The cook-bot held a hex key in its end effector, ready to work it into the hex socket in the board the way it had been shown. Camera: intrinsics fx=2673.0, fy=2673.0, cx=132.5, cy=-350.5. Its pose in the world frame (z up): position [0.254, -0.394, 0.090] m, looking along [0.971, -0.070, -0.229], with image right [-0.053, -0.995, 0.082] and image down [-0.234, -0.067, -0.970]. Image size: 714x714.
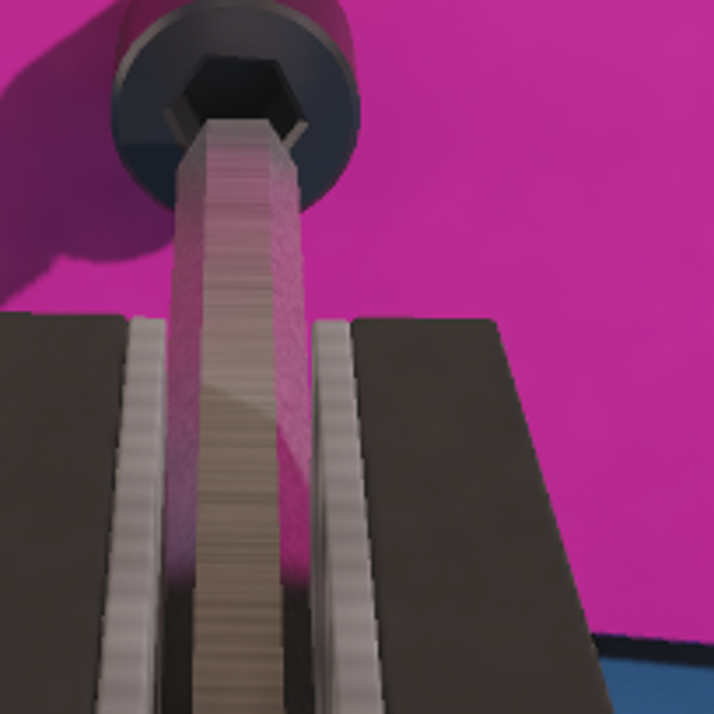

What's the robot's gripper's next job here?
Turn the hex key 5° clockwise, as seen from its rear end. Move the hex key 1 mm nearer to the camera. Then slide it straight in.
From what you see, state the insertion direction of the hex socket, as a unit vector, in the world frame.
[1.00, -0.09, 0.00]
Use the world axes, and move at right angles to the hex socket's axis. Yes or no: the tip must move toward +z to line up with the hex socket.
yes
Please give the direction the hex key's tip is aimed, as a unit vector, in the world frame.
[1.00, -0.09, 0.00]
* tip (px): (237, 164)
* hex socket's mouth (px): (234, 117)
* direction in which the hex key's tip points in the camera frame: [0.04, -0.23, 0.97]
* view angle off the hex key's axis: 24°
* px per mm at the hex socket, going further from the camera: 19.0
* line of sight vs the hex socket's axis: 23°
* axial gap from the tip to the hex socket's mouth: 4 mm
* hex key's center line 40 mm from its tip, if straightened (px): (237, 665)
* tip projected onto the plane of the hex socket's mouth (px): (237, 131)
